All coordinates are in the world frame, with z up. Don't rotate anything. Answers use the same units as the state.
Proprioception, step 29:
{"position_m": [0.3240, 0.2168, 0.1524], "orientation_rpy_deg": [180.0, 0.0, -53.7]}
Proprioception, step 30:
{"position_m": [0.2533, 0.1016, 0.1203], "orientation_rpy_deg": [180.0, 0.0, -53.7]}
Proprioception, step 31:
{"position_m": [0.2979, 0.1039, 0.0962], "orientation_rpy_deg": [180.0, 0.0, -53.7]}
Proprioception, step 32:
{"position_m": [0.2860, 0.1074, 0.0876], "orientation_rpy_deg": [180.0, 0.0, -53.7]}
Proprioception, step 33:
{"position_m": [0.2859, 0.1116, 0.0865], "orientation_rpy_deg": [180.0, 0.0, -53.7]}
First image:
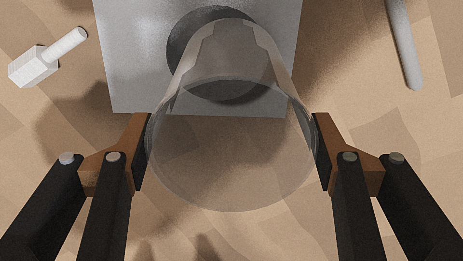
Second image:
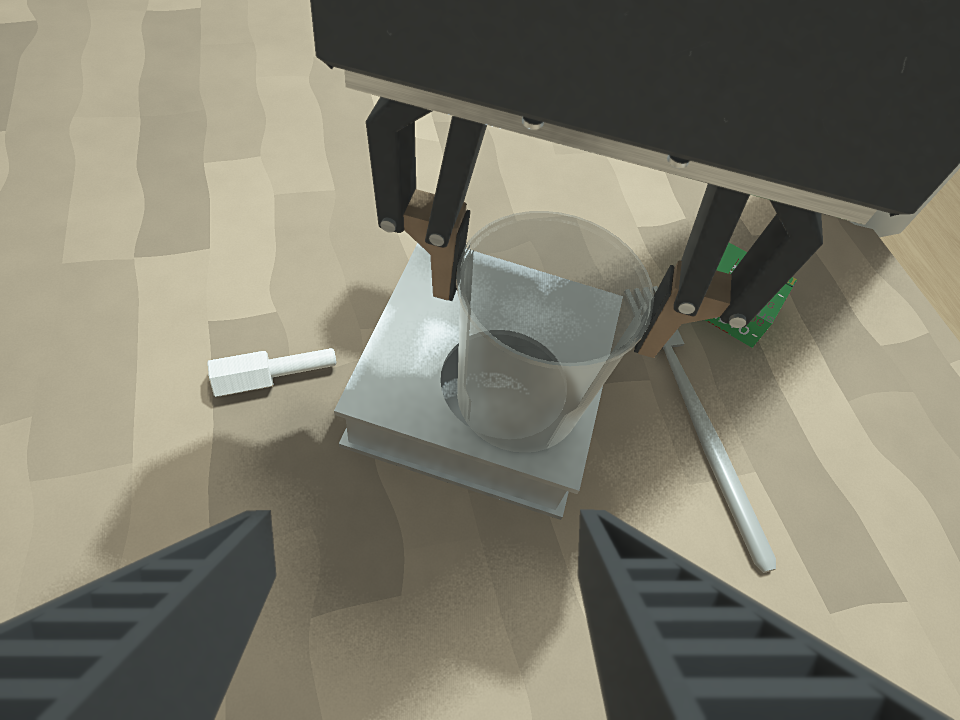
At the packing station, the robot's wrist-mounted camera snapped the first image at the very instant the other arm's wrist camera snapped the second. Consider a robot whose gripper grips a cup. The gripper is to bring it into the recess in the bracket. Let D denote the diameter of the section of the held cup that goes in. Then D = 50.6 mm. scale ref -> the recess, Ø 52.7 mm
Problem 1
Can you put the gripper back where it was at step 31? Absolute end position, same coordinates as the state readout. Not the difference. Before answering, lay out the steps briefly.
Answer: Now at [0.2859, 0.1116, 0.0865]
Move by [0.0120, -0.0077, 0.0097]
x: 0.2859 + 0.0120 = 0.2979
y: 0.1116 - 0.0077 = 0.1039
z: 0.0865 + 0.0097 = 0.0962
Answer: [0.2979, 0.1039, 0.0962]

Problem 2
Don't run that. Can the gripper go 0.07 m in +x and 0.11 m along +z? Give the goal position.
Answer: [0.3559, 0.1116, 0.1965]
